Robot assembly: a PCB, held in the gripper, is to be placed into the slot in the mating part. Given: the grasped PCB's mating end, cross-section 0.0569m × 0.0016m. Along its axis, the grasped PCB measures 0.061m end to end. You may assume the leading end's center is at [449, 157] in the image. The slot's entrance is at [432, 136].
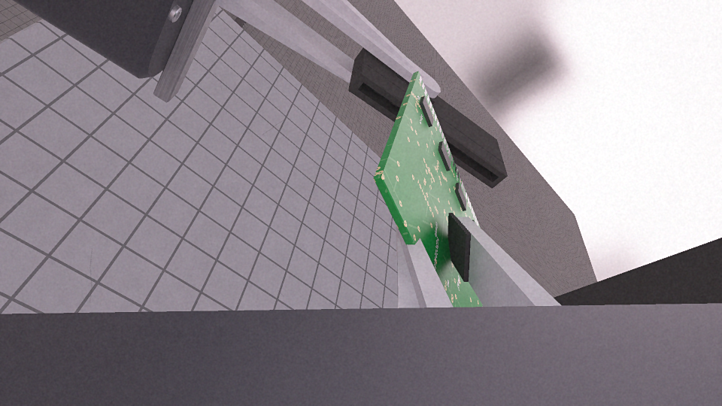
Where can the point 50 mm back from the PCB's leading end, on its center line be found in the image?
[439, 260]
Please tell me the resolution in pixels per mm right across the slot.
3.1
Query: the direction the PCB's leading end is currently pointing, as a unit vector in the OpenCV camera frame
[0.21, -0.54, 0.82]
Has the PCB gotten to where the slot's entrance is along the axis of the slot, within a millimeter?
no
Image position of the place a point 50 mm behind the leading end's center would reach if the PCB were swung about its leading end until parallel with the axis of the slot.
[467, 285]
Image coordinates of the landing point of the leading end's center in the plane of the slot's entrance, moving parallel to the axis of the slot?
[447, 138]
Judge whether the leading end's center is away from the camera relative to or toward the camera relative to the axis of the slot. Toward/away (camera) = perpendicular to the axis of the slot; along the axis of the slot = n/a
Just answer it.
away
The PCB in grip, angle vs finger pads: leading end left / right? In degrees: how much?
right, 13 deg
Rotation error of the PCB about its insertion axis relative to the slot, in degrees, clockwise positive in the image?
+28
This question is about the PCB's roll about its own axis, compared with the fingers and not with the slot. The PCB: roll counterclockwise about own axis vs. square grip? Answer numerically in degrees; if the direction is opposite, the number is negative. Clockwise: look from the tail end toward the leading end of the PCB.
25
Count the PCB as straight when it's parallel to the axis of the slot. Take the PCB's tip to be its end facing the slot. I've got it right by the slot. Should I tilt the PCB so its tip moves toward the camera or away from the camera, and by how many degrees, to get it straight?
Tip toward the camera, 9°
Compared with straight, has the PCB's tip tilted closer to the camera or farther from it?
Farther from the camera.
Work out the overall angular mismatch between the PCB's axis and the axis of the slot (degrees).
11 deg
